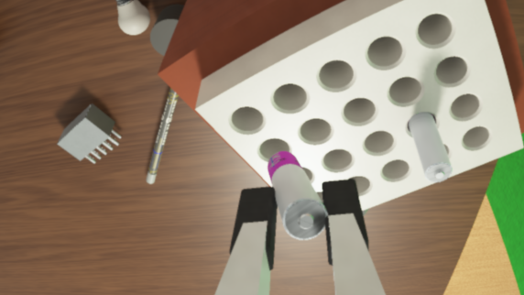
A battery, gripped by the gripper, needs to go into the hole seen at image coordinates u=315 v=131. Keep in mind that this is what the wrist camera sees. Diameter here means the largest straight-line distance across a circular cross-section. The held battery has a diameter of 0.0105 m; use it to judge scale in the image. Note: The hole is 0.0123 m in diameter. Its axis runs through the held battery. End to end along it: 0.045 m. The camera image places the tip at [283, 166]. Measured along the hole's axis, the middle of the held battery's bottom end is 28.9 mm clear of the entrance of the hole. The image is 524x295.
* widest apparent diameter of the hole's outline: 32 px
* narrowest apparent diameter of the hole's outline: 24 px
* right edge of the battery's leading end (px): [298, 165]
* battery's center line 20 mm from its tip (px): [291, 186]
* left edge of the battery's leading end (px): [267, 168]
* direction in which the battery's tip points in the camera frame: [-0.12, -0.36, 0.92]
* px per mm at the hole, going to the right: 2.6
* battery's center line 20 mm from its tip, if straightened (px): [284, 215]
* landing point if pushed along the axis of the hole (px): [282, 110]

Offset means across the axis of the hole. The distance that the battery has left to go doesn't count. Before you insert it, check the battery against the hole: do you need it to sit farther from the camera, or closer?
Farther

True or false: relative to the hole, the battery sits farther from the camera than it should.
False

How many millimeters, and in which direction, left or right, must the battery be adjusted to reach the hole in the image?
12 mm, right

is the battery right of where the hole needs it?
no

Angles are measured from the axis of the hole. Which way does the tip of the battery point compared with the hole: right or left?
Left

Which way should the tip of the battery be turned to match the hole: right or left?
Right

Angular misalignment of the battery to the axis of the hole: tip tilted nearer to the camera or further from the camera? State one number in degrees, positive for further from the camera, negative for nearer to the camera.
+29

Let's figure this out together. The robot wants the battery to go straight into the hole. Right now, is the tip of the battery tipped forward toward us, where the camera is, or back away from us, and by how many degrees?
Back away from us, 29 degrees.
